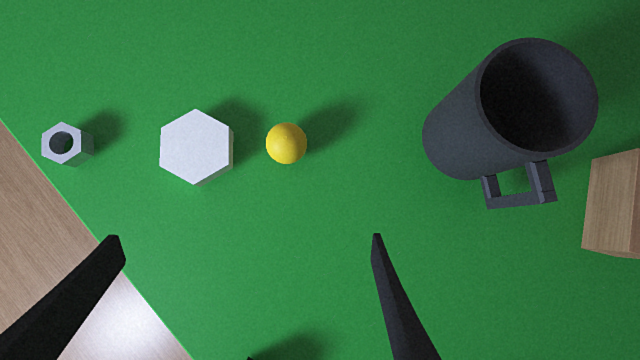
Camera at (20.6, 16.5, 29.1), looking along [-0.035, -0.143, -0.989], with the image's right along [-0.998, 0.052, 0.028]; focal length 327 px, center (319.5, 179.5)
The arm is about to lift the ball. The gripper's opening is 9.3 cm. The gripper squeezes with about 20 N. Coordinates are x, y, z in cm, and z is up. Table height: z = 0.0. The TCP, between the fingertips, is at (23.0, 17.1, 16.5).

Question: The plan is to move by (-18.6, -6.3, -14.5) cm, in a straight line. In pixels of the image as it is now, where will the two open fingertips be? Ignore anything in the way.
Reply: (441, 151) and (547, 151)

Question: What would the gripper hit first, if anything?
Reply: The mug

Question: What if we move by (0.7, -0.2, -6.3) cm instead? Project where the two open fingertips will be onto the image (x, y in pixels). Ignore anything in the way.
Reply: (174, 237) and (339, 236)

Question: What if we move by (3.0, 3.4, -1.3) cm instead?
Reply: (59, 338) and (297, 334)

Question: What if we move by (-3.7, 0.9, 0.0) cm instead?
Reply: (223, 266) and (470, 264)

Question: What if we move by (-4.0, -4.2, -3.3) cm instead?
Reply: (245, 153) and (431, 153)

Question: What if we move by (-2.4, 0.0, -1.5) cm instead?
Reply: (202, 242) and (421, 241)

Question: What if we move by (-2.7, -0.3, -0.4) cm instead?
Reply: (199, 235) and (437, 234)

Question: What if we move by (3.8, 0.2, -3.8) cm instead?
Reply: (87, 251) and (280, 250)

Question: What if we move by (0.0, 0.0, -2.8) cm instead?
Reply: (157, 244) and (360, 242)
